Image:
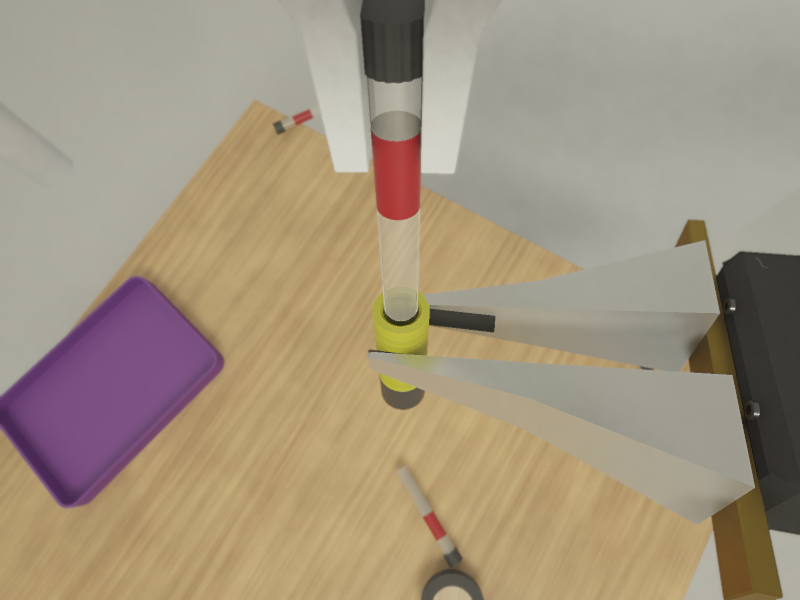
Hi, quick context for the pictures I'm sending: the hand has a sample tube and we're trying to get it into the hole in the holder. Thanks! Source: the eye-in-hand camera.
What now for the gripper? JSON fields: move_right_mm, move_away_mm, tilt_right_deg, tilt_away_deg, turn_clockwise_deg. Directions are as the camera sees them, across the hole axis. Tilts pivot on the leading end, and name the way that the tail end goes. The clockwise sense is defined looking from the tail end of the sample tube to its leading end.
{"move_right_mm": 0.0, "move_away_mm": 0.0, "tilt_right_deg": 0, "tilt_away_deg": 0, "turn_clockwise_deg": 0}
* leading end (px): (400, 308)
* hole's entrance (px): (401, 309)
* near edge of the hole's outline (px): (401, 324)
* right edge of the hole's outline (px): (419, 308)
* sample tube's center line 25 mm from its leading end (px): (399, 256)
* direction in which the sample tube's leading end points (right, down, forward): [0.01, 0.59, 0.81]
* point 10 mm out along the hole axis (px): (400, 290)
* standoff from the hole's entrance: 0 mm
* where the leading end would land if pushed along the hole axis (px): (401, 309)
